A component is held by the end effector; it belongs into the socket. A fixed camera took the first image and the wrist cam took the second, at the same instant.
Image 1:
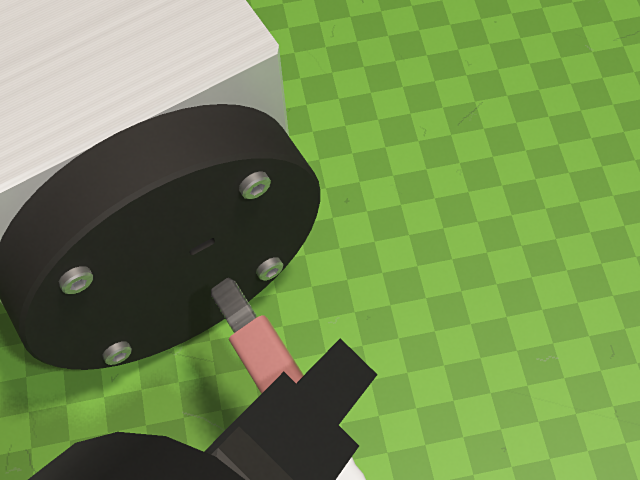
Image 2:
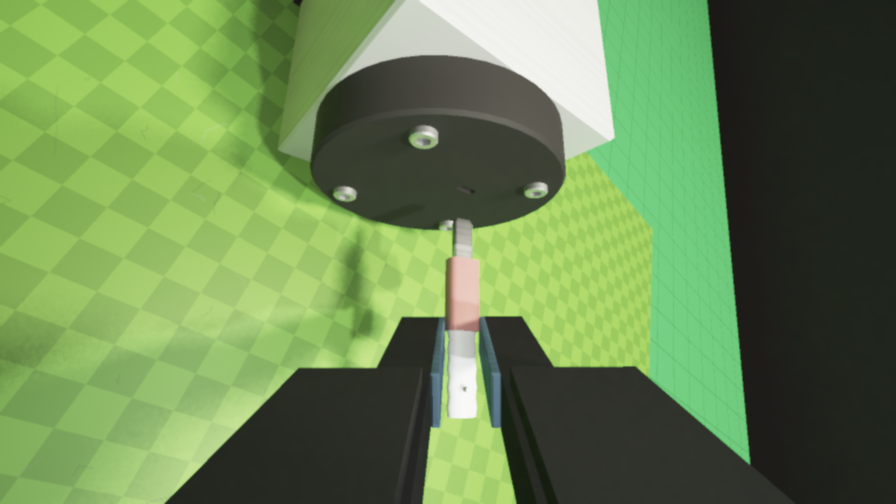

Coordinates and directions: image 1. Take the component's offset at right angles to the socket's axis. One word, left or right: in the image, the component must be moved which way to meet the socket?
right
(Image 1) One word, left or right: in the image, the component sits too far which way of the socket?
left
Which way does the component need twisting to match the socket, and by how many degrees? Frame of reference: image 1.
Clockwise, 14.6°
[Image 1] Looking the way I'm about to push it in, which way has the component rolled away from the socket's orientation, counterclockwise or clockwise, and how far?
Counterclockwise, 14.6°.
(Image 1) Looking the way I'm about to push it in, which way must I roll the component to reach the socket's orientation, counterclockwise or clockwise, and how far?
Clockwise, 14.6°.
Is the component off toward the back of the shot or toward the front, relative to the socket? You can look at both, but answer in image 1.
Toward the back
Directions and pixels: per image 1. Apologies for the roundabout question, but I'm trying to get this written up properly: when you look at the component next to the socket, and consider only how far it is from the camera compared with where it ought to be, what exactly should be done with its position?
Move it closer to the camera
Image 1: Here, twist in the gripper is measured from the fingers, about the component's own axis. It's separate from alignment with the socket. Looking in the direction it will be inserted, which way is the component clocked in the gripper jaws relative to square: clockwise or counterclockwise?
Clockwise
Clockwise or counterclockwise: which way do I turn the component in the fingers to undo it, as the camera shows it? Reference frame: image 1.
counterclockwise
